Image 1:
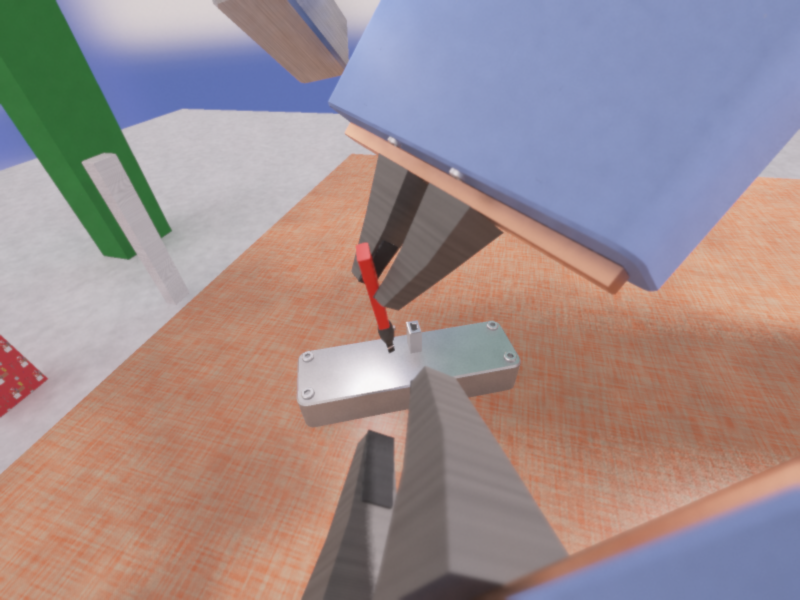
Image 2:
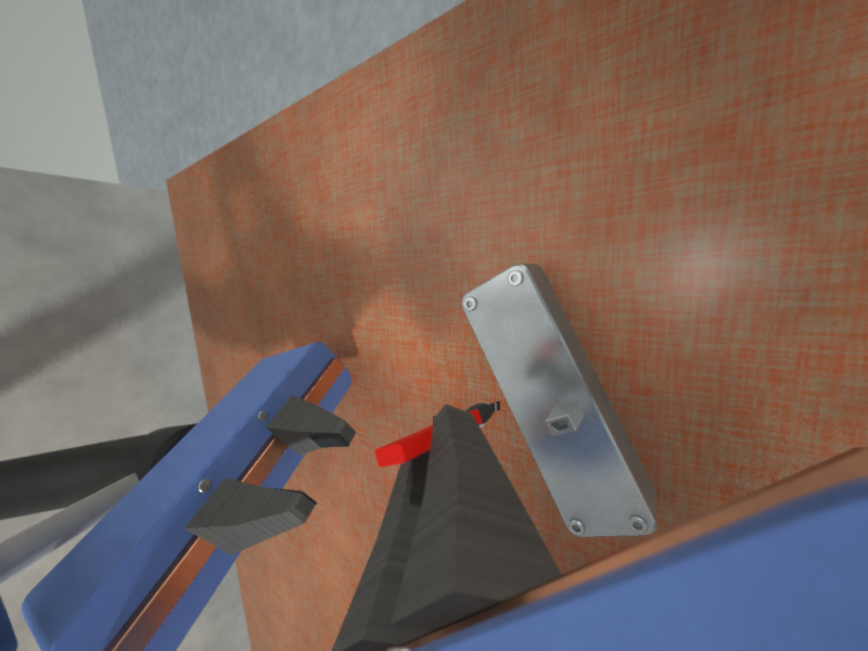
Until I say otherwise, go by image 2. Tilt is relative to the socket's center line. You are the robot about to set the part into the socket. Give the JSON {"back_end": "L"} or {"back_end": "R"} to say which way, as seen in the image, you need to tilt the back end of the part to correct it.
{"back_end": "R"}

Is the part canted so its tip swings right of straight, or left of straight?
Right

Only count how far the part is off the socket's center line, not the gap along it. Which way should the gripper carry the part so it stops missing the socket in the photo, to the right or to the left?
It should carry it to the right.

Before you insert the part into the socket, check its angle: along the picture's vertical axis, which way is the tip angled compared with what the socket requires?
Down

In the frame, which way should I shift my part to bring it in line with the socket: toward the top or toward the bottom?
bottom

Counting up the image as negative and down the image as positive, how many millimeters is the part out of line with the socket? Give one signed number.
-3.7 mm

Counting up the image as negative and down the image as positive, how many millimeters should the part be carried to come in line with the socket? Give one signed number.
+3.7 mm
